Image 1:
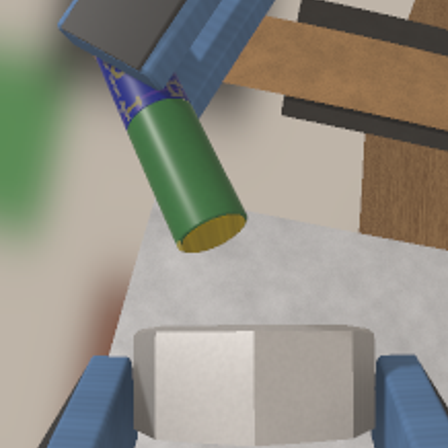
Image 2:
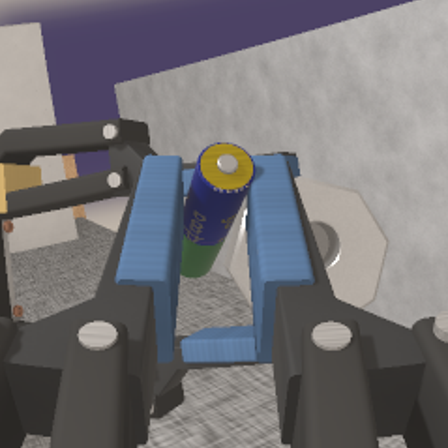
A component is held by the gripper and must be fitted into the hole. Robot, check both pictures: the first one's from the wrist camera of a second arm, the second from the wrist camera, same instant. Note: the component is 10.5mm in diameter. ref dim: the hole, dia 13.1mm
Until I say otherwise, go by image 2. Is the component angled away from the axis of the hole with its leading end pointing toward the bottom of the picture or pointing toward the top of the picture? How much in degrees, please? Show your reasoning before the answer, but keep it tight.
Leading end at (191, 258)
30 mm back along its center line: (213, 202)
If it were straight, that would be at (195, 270)
The difference has a component of 67.7 px toward the top of the picture
At about 5.14 px/mm, that's 67.7 / 5.14 = 13.2 mm
Its rear end leans asin(13.2 / 30) = 26° that way, so its leading end points toward the bottom of the picture
Answer: Down, 26°
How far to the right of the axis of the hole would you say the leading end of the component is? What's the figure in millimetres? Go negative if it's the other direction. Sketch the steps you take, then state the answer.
Leading end at (191, 258), hole at (316, 246)
Gap along the axis ≈ 11.6 mm
Pushed straight in, it lands at (190, 255)
Its miss has a component of 126.5 px left
Scale that way ≈ 3.88 px/mm
Offset = 126.5 / 3.88 = 32.6 mm
Answer: -32.6
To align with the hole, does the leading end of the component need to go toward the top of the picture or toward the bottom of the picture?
Up
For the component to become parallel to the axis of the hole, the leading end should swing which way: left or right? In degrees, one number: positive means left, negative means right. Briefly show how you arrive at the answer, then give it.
Leading end at (191, 258)
30 mm back along its center line: (213, 202)
If it were straight, that would be at (195, 270)
The difference has a component of 18.2 px right
At about 5.27 px/mm, that's 18.2 / 5.27 = 3.5 mm
Its rear end leans asin(3.5 / 30) = 7° that way, so its leading end points left
Answer: -7
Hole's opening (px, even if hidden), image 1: (239, 331)
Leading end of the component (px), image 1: (214, 234)
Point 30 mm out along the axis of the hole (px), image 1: (239, 172)
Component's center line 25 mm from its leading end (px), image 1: (149, 96)
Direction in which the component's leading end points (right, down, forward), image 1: [0.42, 0.81, -0.41]
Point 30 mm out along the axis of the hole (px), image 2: (348, 252)
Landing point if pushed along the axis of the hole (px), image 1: (213, 320)
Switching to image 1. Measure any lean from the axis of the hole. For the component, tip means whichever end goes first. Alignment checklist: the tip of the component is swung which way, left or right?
right
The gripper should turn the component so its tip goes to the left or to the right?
So the tip goes to the left.
